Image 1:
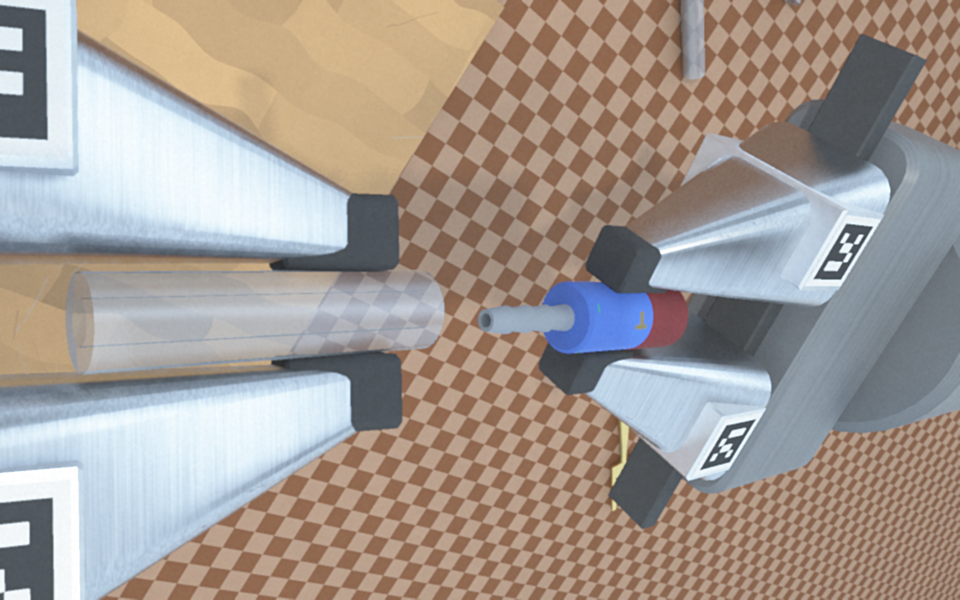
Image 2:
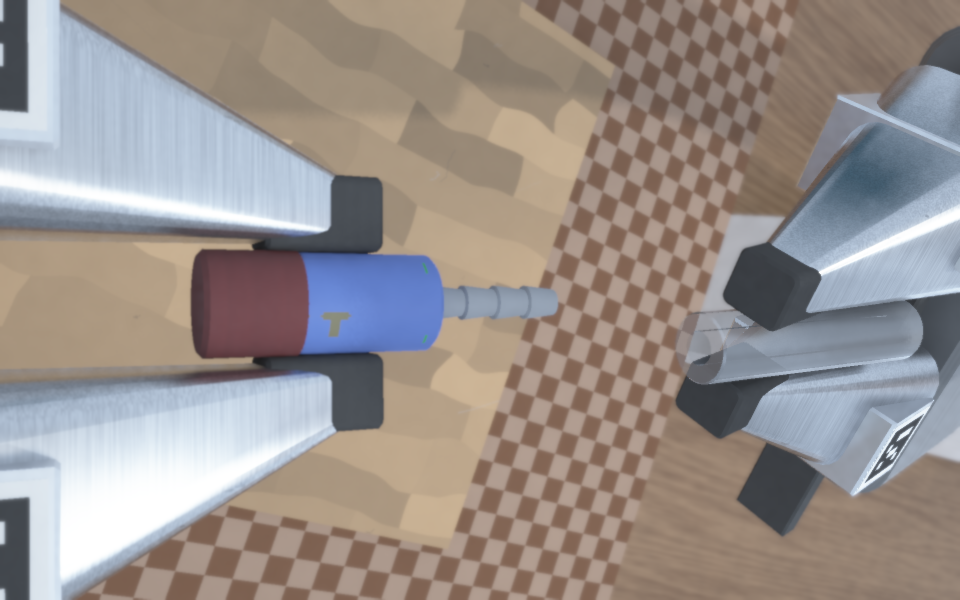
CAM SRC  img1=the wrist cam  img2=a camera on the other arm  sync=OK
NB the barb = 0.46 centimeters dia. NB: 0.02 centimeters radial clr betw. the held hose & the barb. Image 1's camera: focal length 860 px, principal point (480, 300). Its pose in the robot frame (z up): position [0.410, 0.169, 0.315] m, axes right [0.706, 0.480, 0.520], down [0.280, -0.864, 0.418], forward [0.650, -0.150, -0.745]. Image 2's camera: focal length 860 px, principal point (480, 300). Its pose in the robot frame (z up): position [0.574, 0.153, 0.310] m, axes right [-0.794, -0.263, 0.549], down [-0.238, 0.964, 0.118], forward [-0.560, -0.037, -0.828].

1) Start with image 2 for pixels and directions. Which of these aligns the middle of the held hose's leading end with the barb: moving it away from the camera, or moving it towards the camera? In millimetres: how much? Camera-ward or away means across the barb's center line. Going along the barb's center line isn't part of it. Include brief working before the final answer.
Image 2: leading end at (698, 348), barb at (551, 302)
Image 1: leading end at (421, 309), barb at (485, 320)
Let g be the gap along the axis, d the offset away from image 2's camera, and s the offset downward in image 2
s ≈ 6.9 mm
In image 2 it looks 20.8 mm out along the axis: 0.86 g - 0.51 d + 0.02 s = 20.8
In image 1 it looks 8.4 mm out along the axis: 0.72 g + 0.56 d - 0.41 s = 8.4
Solving: g = 20.4 mm, d = -6.1 mm
Answer: Away, 6.1 mm
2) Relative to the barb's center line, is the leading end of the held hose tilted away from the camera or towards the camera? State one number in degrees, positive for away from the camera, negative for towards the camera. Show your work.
Leading end at (698, 348)
30 mm back along its center line: (842, 334)
If it were straight, that would be at (849, 343)
The difference has a component of 6.7 px away from the camera
At about 5.15 px/mm, that's 6.7 / 5.15 = 1.3 mm
Its tail end leans asin(1.3 / 30) = 2° that way, so its leading end points towards the camera
Answer: -2
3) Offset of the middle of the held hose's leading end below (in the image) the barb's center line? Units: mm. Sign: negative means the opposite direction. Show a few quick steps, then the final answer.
Leading end at (698, 348), barb at (551, 302)
Gap along the axis ≈ 20.4 mm
Pushed straight on, it lands at (576, 352)
Its miss has a component of 50.7 px down in the image
Scale that way ≈ 7.38 px/mm
Offset = 50.7 / 7.38 = 6.9 mm
Answer: 6.9
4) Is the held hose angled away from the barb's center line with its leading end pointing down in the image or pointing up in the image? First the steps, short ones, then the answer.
Leading end at (698, 348)
30 mm back along its center line: (842, 334)
If it were straight, that would be at (849, 343)
The difference has a component of 9.0 px up in the image
At about 6.33 px/mm, that's 9.0 / 6.33 = 1.4 mm
Its tail end leans asin(1.4 / 30) = 3° that way, so its leading end points down in the image
Answer: Down
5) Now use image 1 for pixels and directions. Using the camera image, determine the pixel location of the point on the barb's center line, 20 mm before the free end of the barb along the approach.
(383, 324)
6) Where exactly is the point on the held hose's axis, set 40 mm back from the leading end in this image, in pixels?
(106, 321)
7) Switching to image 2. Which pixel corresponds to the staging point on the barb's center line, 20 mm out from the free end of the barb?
(667, 301)
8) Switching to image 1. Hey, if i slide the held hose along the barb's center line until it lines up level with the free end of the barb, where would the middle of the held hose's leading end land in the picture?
(527, 306)
